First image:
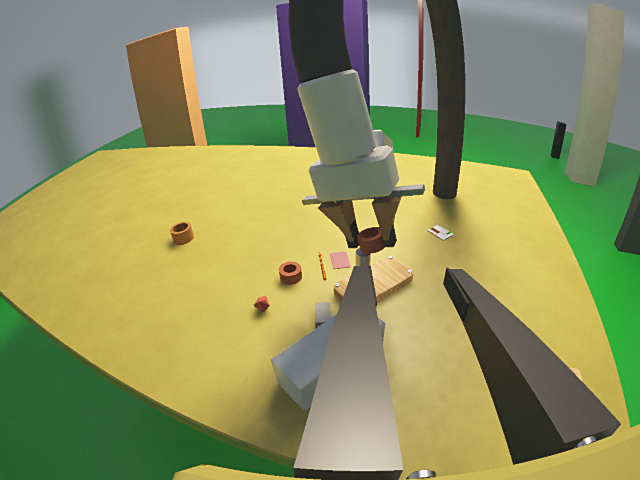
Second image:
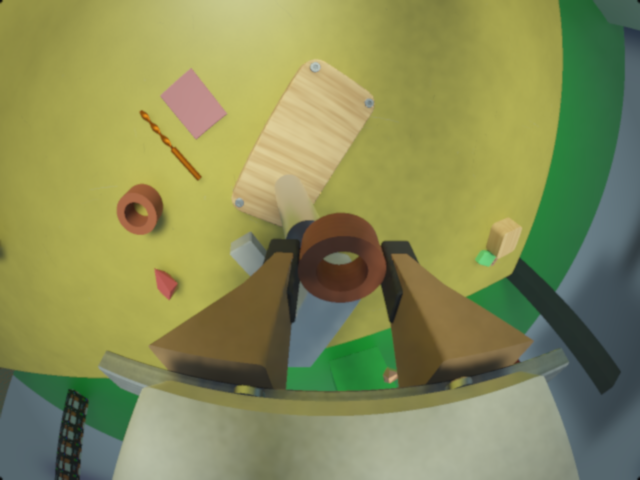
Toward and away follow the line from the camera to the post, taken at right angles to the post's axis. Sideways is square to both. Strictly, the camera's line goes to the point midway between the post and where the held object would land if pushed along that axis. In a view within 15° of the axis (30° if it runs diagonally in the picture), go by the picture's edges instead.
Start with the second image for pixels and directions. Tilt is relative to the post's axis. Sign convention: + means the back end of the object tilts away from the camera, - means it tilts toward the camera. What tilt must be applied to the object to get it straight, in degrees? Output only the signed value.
+7
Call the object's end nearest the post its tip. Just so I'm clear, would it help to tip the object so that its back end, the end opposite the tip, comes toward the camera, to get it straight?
No
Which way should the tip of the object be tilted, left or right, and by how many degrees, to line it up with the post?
Left, 14 degrees
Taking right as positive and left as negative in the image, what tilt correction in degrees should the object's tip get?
-14°
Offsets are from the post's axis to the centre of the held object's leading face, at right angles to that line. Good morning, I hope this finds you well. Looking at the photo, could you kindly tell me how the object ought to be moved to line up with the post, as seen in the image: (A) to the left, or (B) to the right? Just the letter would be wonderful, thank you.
A
